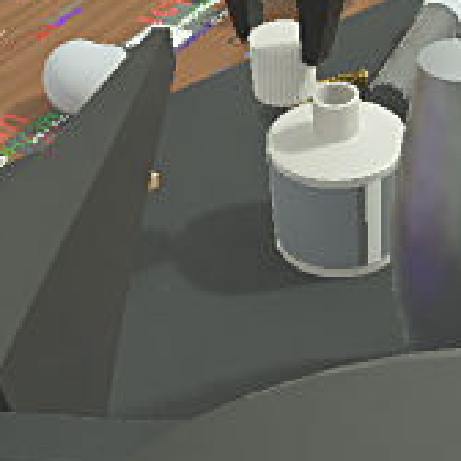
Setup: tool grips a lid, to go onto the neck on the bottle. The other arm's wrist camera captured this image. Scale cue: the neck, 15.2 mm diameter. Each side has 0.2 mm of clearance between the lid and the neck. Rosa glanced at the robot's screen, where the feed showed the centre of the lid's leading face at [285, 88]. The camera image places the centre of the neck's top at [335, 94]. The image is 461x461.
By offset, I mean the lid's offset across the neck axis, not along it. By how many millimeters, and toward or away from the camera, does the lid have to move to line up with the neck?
4 mm toward the camera.
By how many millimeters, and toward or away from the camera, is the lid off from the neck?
4 mm away from the camera.
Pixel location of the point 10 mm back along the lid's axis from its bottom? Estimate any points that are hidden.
[282, 61]
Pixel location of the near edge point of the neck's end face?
[336, 107]
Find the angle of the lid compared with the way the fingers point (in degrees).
2
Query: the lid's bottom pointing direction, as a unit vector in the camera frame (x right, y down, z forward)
[0.04, 0.86, 0.51]
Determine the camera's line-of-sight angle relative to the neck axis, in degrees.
57
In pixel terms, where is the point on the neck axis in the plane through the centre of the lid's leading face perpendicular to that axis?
[335, 92]
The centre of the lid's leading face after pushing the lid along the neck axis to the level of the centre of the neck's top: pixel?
[285, 89]
